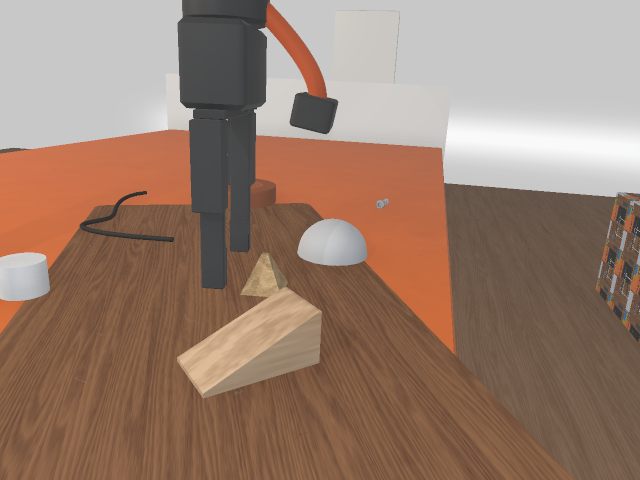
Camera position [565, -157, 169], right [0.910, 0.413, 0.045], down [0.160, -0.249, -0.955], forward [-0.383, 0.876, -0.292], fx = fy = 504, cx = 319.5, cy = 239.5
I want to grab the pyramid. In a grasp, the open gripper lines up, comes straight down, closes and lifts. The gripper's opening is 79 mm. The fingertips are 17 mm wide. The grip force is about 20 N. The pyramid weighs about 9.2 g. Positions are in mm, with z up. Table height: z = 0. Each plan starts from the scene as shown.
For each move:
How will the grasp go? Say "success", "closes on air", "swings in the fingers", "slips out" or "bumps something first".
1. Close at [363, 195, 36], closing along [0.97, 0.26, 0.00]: closes on air
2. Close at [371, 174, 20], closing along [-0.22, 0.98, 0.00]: success
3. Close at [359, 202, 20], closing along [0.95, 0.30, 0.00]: success
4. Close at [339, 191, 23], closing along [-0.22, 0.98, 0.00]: closes on air
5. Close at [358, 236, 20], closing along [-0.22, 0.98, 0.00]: bumps something first
